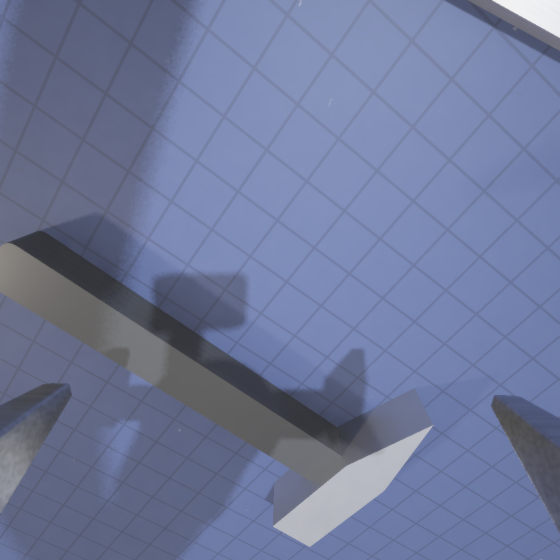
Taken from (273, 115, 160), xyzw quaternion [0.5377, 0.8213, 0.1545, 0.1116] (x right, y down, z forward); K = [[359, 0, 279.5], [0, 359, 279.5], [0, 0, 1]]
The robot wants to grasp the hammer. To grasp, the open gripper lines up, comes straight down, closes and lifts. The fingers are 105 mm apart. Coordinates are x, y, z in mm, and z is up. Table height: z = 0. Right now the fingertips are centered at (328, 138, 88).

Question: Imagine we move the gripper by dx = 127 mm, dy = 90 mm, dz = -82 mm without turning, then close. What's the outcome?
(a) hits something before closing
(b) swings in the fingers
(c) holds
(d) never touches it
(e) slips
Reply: e

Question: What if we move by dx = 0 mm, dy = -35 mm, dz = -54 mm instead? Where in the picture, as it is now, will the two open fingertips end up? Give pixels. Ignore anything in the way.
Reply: (58, 265) and (337, 271)

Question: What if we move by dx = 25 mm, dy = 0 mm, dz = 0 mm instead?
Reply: (53, 457) and (436, 468)

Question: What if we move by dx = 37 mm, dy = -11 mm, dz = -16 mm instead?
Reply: (42, 430) and (367, 439)

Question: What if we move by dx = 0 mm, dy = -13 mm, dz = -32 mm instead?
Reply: (85, 313) and (407, 321)

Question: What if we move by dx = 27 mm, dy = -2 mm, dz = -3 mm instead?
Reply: (50, 449) and (422, 459)

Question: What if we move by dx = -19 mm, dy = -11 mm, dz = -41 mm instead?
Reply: (117, 255) and (433, 263)

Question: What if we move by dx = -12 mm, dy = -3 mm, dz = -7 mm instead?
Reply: (81, 332) and (495, 343)
